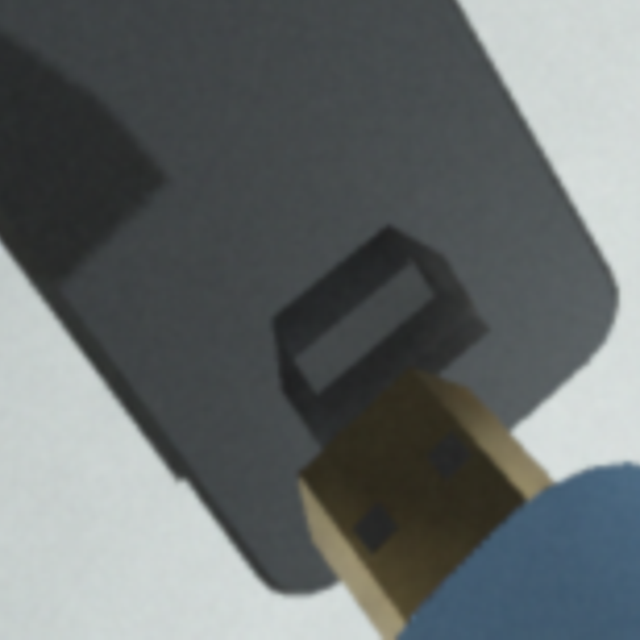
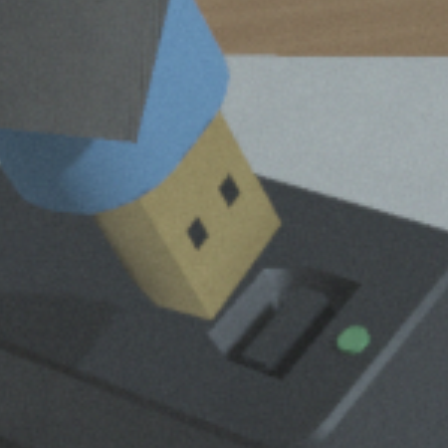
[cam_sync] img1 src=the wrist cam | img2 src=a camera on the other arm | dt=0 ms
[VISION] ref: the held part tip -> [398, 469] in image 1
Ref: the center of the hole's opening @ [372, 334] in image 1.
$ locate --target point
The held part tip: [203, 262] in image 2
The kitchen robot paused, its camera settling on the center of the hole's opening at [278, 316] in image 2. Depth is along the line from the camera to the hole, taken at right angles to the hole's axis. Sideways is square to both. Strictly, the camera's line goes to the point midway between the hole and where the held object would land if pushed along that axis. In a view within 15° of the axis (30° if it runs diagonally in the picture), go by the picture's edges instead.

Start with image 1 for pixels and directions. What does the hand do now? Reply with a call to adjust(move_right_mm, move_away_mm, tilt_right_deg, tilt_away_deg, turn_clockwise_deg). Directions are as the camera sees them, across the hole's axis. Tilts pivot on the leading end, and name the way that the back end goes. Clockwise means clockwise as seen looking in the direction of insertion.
adjust(2.9, 0.2, 2, -2, 6)

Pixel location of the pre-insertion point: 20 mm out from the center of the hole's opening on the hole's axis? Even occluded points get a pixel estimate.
[599, 562]

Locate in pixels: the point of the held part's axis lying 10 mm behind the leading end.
[513, 611]

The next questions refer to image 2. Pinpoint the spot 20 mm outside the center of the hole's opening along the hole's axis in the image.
[153, 93]

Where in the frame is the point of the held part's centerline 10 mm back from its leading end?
[139, 152]

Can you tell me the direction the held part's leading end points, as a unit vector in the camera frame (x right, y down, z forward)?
[0.27, 0.70, 0.66]

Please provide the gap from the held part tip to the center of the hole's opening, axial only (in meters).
0.0082 m

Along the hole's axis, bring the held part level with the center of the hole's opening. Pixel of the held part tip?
[253, 348]

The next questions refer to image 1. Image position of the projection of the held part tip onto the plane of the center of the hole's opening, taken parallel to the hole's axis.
[320, 382]

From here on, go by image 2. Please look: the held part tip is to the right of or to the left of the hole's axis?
left

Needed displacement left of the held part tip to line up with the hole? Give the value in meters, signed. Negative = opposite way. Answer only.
-0.0024
